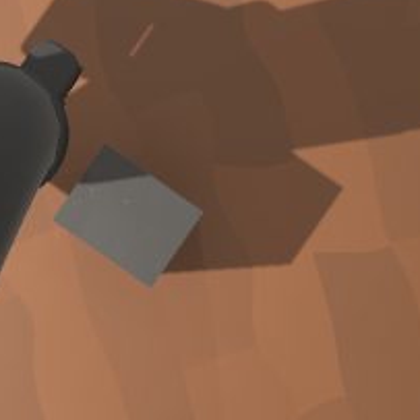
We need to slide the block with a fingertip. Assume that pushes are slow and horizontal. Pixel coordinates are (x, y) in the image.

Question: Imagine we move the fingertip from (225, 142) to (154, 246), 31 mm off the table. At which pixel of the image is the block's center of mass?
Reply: (127, 212)

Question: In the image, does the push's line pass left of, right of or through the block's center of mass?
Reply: Right of it

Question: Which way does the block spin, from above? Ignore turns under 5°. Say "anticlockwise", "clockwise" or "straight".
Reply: clockwise
